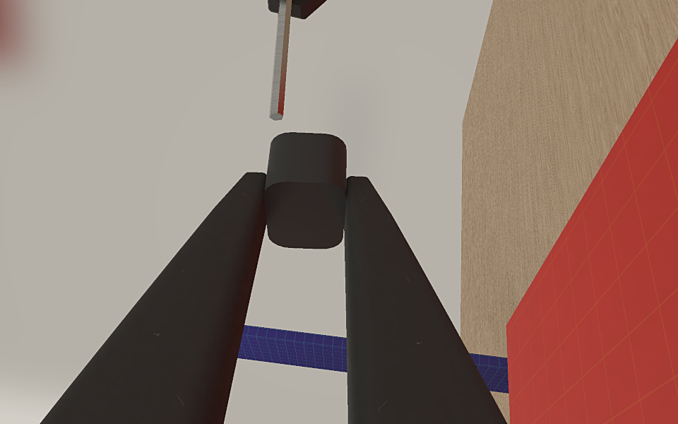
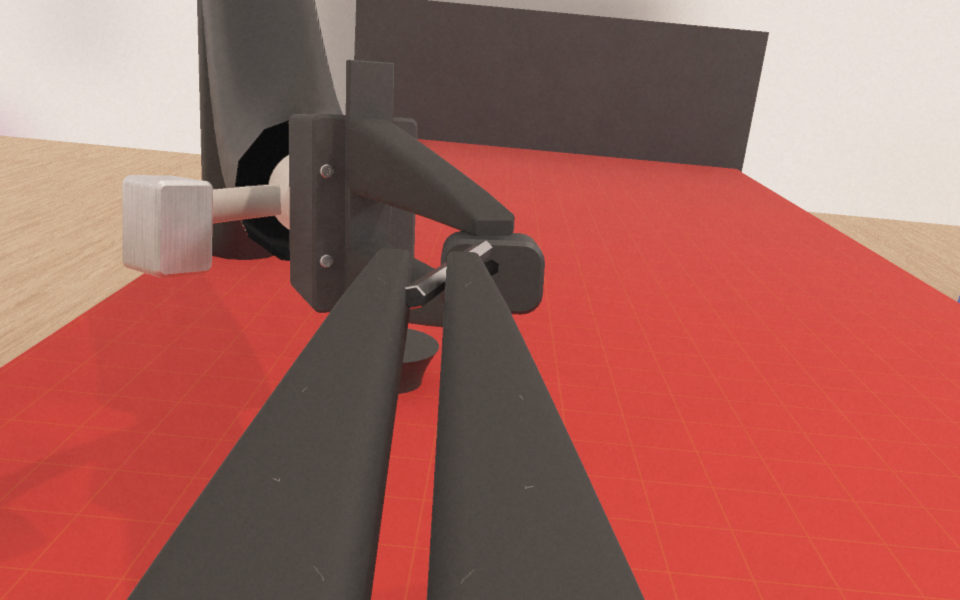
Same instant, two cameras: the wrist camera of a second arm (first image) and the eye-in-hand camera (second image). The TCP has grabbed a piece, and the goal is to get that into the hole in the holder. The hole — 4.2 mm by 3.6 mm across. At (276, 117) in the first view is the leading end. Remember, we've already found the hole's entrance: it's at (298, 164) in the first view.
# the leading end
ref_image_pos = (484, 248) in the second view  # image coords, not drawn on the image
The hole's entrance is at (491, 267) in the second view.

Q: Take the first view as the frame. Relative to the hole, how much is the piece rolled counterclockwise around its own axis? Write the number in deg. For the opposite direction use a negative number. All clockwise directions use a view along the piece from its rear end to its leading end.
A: -15
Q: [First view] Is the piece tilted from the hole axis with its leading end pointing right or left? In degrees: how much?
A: Right, 2°
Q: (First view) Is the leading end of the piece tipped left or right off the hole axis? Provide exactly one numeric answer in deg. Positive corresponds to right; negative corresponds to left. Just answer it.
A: 2
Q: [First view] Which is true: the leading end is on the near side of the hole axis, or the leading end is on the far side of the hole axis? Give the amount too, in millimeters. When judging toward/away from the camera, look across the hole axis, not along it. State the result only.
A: Near side, 1.7 mm
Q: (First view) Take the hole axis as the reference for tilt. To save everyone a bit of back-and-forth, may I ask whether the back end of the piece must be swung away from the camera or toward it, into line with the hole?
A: Away
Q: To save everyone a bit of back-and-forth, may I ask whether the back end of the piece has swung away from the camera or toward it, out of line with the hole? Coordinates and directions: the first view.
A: Toward
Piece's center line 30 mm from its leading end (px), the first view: (283, 28)
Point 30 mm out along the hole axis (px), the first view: (305, 85)
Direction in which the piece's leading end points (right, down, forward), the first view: [-0.02, 0.91, -0.42]
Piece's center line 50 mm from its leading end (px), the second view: (423, 290)
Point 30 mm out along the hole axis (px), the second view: (496, 293)
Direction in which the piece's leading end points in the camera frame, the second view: [0.19, -0.19, 0.96]
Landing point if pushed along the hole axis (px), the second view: (482, 239)
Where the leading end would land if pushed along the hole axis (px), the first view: (271, 157)
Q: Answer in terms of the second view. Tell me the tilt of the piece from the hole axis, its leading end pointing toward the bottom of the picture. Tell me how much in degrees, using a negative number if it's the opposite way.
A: 1
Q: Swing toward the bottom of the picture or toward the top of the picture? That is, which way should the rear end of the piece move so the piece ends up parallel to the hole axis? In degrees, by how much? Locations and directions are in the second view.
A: Down, 1°
